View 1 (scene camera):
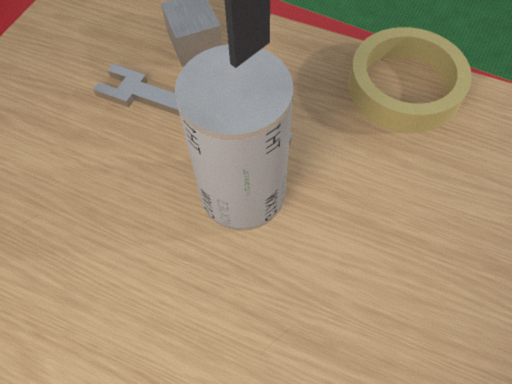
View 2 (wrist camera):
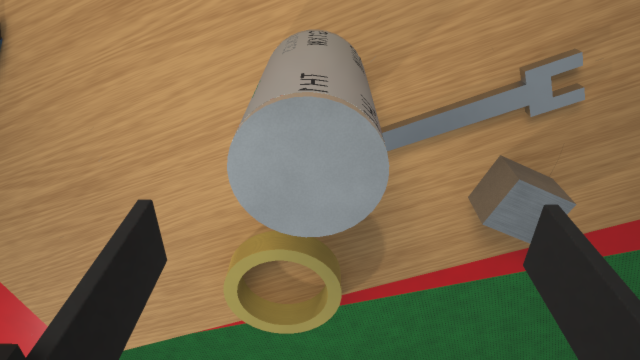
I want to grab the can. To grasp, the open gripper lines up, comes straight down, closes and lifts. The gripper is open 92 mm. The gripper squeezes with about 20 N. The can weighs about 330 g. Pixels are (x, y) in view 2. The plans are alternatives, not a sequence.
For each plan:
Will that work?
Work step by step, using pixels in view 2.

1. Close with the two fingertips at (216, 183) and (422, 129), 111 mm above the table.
Way in: clear.
The fingers overlap it by 11 mm from their tips.
Width at the pads: 65 mm
Once gripped, the pads press on it head-on.
Weight: about 330 g
Center of mass: (312, 116), 1 mm horizontally from the middle of where it's gripped
The pads can hold that.
Answer: Yes.

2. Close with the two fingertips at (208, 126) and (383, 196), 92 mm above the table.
Way in: clear.
The fingers overlap it by 30 mm from their tips.
Width at the pads: 65 mm
Once gripped, the pads press on it about 5° from head-on.
Weight: about 330 g
Center of mass: (312, 116), 13 mm horizontally from the middle of where it's gripped
The pads can hold that.
Answer: Yes.

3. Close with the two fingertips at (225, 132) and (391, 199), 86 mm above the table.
Way in: clear.
The fingers overlap it by 36 mm from their tips.
Width at the pads: 63 mm
Once gripped, the pads press on it about 10° from head-on.
Weight: about 330 g
Center of mass: (312, 116), 16 mm horizontally from the middle of where it's gripped
The pads can hold that.
Answer: Yes.

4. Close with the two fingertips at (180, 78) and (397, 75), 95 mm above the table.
Way in: clear.
The fingers overlap it by 27 mm from their tips.
They meet a corner or a slope.
That's too steep for friction to hold.
Answer: No.

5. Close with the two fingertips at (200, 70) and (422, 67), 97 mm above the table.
Way in: clear.
The fingers overlap it by 25 mm from their tips.
They meet a corner or a slope.
That's too steep for friction to hold.
Answer: No.

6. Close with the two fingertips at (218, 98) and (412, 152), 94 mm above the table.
Way in: clear.
The fingers overlap it by 28 mm from their tips.
Width at the pads: 65 mm
Once gripped, the pads press on it head-on.
Weight: about 330 g
Center of mass: (312, 116), 10 mm horizontally from the middle of where it's gripped
The pads can hold that.
Answer: Yes.
